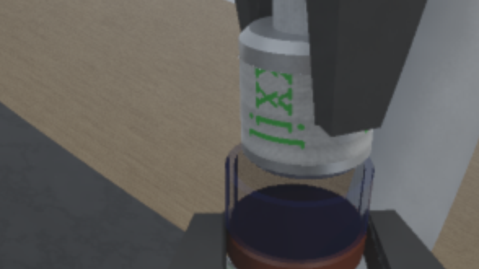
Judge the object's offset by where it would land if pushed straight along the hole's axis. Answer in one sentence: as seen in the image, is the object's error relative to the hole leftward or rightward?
Its error is rightward.

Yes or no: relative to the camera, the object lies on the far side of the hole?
No

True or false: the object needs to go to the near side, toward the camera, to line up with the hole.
False

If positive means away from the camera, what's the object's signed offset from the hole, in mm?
-2 mm

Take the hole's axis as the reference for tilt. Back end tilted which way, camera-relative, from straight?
Away from the camera.

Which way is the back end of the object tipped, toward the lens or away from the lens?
Away from the lens

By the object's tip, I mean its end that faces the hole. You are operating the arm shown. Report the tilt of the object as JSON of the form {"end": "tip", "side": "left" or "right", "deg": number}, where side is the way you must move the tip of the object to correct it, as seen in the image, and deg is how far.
{"end": "tip", "side": "left", "deg": 2}

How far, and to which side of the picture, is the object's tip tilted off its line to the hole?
2° to the right
